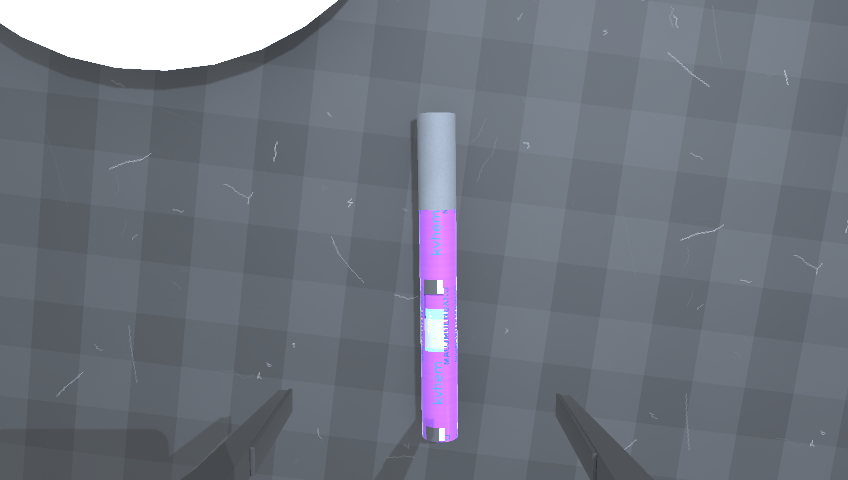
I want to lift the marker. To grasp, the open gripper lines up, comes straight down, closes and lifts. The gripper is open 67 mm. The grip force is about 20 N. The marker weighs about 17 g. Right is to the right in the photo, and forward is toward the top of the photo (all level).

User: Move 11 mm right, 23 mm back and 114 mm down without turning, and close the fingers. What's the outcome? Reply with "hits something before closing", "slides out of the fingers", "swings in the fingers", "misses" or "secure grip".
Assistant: secure grip

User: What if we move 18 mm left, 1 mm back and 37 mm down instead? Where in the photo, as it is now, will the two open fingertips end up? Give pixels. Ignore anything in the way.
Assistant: (261, 361) and (473, 364)

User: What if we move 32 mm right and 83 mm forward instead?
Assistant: (419, 68) and (697, 72)

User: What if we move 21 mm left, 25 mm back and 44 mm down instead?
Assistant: (258, 426) and (461, 430)

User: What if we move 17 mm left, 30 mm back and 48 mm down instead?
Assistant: (273, 435) and (472, 438)

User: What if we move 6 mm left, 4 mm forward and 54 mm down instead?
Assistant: (309, 333) and (505, 336)

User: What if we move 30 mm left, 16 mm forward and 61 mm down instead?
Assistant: (245, 295) and (435, 298)

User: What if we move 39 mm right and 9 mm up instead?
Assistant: (447, 413) and (726, 418)

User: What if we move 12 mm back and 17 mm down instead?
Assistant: (306, 418) and (542, 422)
